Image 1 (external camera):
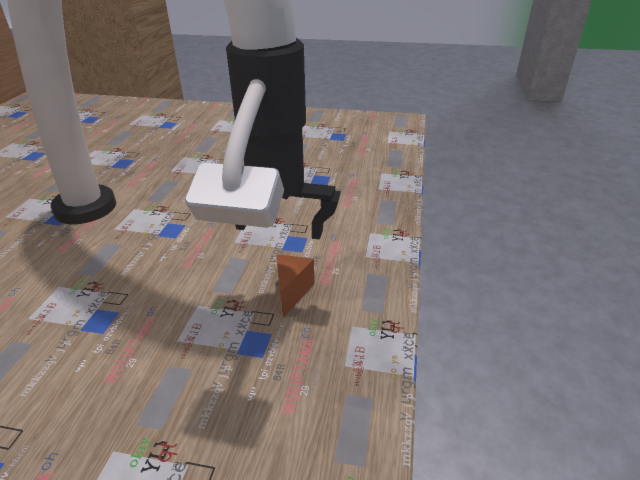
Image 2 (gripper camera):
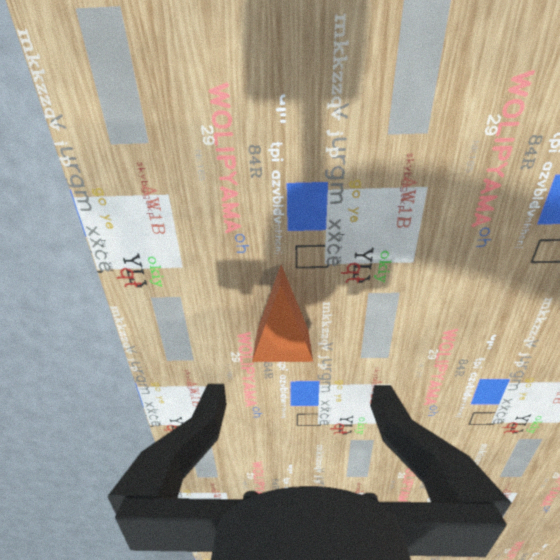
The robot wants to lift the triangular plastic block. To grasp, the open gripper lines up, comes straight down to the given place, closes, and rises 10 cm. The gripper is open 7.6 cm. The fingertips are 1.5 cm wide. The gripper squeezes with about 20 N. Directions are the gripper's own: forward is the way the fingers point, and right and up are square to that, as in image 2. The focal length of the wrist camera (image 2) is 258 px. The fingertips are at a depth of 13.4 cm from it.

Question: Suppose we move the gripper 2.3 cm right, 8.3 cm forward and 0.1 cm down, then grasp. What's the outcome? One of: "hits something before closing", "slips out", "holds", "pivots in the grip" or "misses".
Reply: hits something before closing

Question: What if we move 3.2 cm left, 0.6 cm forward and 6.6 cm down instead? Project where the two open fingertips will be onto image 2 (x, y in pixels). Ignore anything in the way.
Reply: (187, 461) and (305, 462)

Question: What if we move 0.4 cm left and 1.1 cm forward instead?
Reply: (222, 379) and (358, 380)
